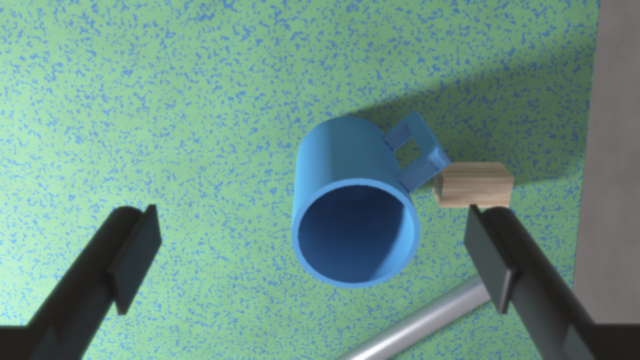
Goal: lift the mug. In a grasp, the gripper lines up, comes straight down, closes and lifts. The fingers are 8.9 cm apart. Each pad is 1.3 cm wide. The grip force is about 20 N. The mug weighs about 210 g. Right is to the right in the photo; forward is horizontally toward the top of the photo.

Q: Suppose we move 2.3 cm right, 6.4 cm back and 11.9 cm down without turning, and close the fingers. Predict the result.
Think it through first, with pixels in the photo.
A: Open fingertips: (275, 210) and (431, 210)
Their height above the table: 7.9 cm
Way in: clear.
The fingers overlap it by 1.9 cm from their tips.
Width at the pads: 6.9 cm
Once gripped, the pads press on it head-on.
Weight: about 210 g
Center of mass: (357, 183), 0.6 cm horizontally from the middle of where it's gripped
The pads can hold that.
Answer: It's held firmly, and lifts cleanly.

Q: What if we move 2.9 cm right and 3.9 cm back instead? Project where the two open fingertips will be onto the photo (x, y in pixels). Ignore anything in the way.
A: (265, 324) and (537, 323)

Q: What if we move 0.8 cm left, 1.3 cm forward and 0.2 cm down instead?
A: (127, 180) and (441, 181)

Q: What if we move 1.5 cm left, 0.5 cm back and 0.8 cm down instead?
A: (121, 223) and (409, 223)

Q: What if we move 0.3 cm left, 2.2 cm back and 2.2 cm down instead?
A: (178, 243) and (432, 243)

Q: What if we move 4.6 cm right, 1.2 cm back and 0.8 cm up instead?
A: (320, 273) and (628, 272)
